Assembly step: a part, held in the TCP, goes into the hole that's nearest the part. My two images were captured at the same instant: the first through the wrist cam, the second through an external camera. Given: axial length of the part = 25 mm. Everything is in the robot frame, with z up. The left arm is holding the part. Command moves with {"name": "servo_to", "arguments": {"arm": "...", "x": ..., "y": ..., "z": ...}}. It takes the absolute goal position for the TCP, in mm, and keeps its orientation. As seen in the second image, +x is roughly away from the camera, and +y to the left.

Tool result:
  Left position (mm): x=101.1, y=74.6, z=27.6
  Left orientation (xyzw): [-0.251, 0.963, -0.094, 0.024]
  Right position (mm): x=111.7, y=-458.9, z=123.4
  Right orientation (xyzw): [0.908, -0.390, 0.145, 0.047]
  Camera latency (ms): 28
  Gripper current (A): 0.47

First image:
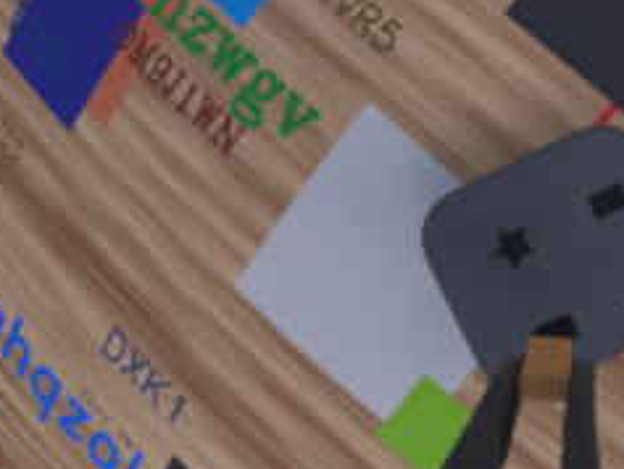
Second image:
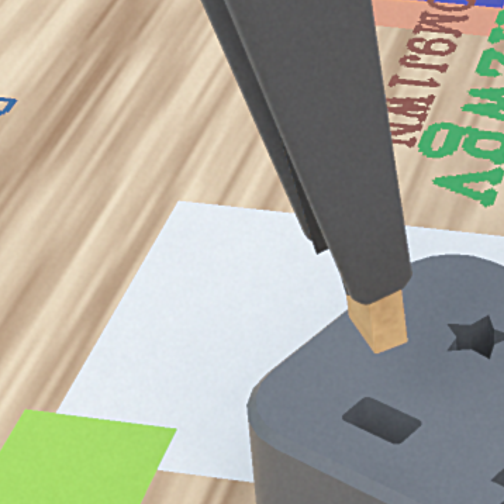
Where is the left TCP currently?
x=101.1, y=74.6, z=27.6
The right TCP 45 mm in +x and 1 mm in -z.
{"name": "servo_to", "arguments": {"arm": "right", "x": 156.7, "y": -458.9, "z": 122.4}}
